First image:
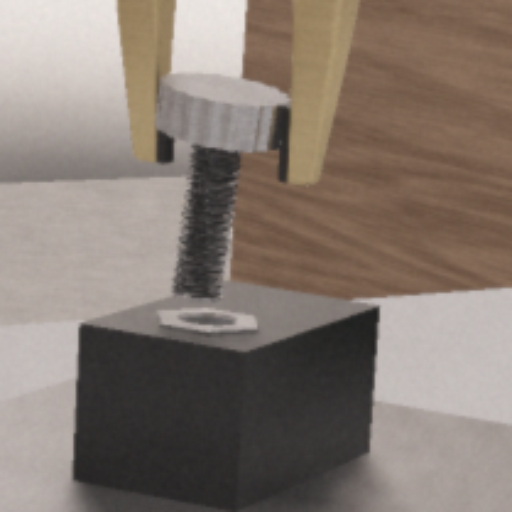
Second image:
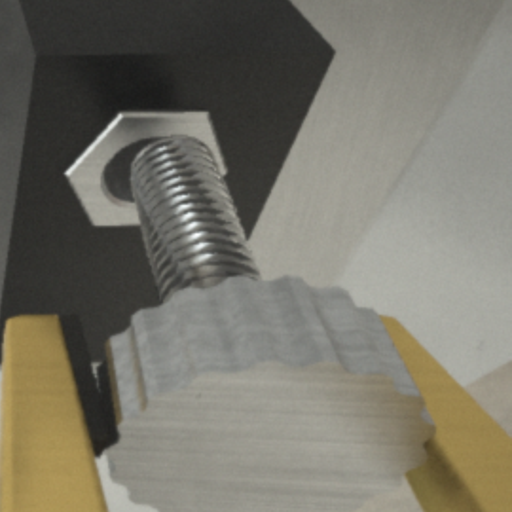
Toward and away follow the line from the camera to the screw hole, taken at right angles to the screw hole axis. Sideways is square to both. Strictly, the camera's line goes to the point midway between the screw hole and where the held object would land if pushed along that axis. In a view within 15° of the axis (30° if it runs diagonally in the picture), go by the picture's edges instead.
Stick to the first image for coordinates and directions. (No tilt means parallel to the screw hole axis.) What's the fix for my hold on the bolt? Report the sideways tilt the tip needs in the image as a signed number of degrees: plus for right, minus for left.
4.9°
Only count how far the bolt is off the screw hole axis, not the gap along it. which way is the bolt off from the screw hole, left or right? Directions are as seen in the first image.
left
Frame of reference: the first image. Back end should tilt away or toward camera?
away
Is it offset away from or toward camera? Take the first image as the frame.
Toward
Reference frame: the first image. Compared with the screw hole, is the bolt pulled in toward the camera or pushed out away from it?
Pulled in
